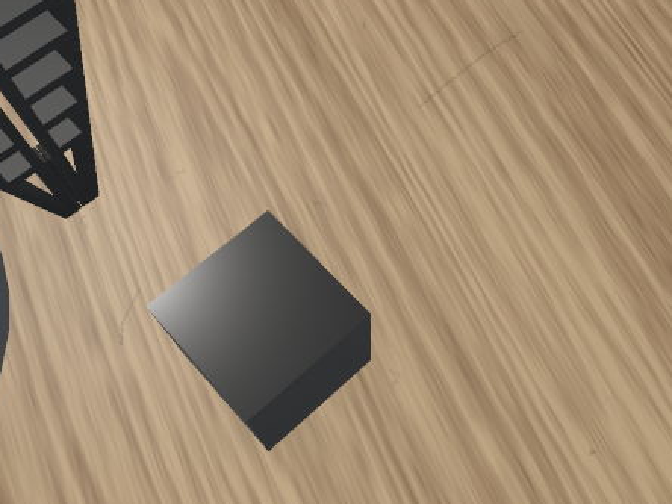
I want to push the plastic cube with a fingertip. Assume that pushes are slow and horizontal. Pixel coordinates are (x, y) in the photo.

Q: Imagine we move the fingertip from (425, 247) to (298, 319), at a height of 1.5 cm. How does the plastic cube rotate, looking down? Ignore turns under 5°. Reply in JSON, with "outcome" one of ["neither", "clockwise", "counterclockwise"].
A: {"outcome": "neither"}
